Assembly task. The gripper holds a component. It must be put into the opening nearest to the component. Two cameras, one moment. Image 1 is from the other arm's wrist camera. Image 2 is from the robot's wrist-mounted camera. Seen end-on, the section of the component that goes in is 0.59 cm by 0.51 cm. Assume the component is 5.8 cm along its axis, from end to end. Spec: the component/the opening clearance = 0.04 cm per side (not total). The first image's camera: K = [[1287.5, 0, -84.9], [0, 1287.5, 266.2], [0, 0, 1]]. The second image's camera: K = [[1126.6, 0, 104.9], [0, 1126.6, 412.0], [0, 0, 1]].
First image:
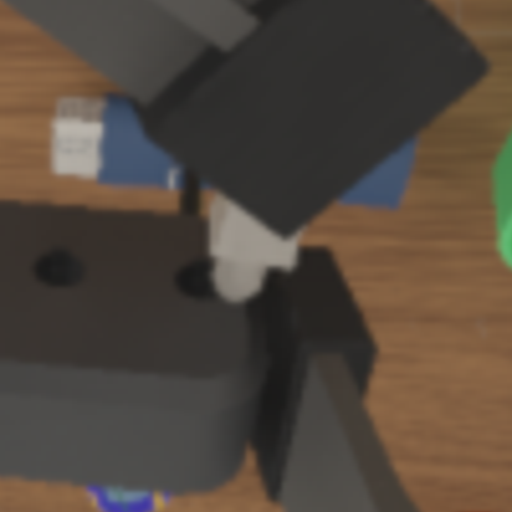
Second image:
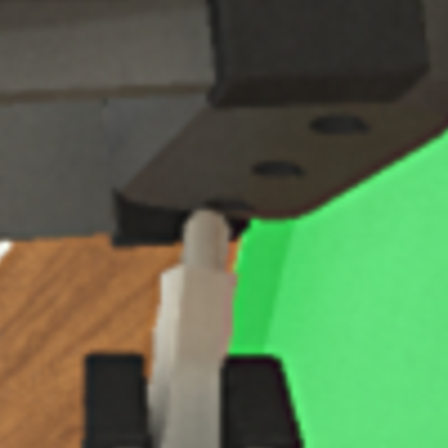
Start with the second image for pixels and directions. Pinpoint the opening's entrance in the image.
(226,205)
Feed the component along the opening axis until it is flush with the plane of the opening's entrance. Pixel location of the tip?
(206,210)
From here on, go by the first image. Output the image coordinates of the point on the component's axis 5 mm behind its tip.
(243,257)
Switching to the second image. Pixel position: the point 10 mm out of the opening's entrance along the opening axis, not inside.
(223,280)
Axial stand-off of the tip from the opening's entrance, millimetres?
0 mm
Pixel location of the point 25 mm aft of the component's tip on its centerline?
(185,399)
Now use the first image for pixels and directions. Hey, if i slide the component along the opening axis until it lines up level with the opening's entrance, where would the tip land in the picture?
(232,293)
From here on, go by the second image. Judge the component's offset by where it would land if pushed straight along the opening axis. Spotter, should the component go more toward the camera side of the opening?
Yes
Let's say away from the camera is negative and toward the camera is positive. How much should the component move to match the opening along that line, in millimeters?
+3 mm
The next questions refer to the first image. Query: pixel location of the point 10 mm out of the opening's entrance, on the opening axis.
(214,211)
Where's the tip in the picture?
(232,290)
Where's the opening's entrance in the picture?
(201,281)
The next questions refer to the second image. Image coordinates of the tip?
(206,213)
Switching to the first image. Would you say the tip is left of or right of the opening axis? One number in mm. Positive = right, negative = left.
+3
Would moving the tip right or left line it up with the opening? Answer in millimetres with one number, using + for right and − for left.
-3
